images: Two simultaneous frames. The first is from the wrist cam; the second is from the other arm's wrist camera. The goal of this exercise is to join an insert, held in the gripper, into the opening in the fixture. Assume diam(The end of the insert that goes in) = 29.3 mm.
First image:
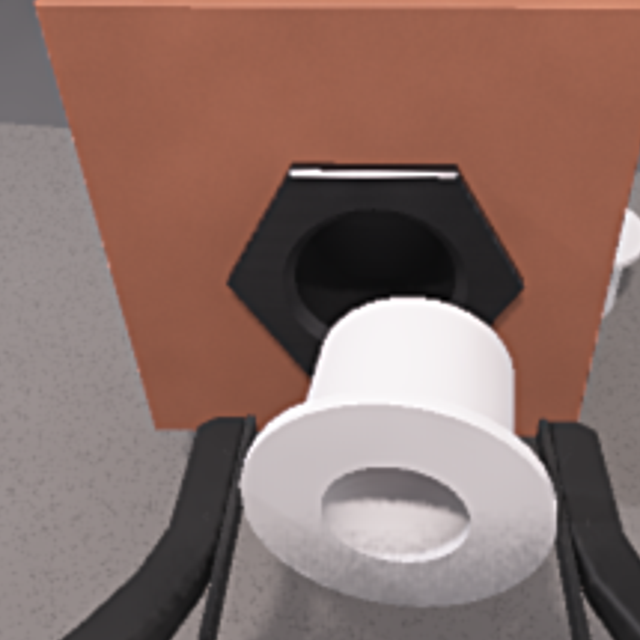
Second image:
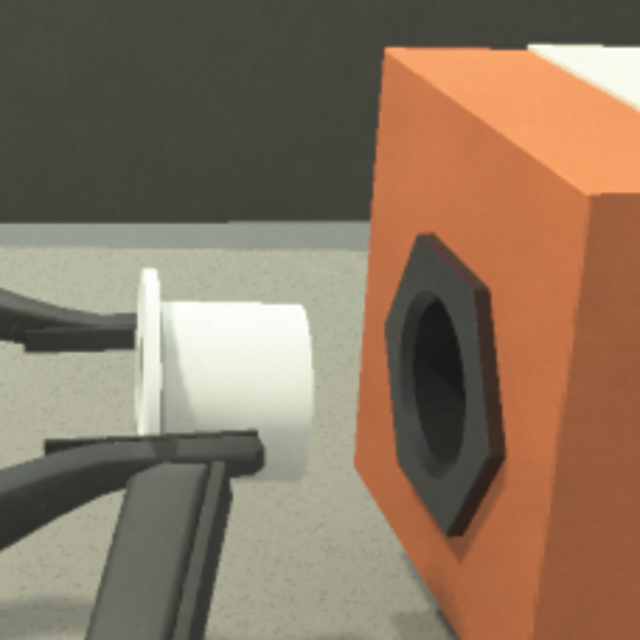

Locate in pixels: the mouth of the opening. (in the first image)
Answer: [374, 287]
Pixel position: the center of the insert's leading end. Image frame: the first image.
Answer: [415, 375]
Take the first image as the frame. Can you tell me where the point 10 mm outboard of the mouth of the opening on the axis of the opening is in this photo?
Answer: [373, 323]
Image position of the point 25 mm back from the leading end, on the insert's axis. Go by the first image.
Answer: [395, 512]
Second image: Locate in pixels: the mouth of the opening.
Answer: [430, 384]
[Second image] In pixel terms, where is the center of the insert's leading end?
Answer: [297, 393]
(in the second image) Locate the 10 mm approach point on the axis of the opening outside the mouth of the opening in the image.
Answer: [376, 389]
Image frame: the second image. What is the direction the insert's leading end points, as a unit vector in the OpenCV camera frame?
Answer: [0.95, 0.03, 0.30]
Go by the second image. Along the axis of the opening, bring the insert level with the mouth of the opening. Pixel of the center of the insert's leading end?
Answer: [446, 382]
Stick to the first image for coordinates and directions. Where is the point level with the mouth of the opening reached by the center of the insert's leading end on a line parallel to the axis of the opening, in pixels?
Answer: [414, 271]
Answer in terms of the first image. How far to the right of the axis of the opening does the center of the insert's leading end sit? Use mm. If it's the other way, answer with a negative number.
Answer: 7.0
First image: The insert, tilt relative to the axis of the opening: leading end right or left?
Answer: right
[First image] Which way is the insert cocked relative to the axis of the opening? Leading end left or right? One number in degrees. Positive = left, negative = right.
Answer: -6
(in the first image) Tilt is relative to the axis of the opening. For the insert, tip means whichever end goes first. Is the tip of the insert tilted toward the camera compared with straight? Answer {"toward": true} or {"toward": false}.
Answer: {"toward": false}
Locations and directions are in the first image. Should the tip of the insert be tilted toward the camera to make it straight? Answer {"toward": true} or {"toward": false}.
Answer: {"toward": true}
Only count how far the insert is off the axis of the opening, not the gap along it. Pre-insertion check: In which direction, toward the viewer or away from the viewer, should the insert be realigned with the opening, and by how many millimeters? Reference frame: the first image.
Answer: Away from the viewer, 3.9 mm
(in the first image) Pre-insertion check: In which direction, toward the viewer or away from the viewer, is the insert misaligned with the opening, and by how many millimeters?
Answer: Toward the viewer, 3.9 mm
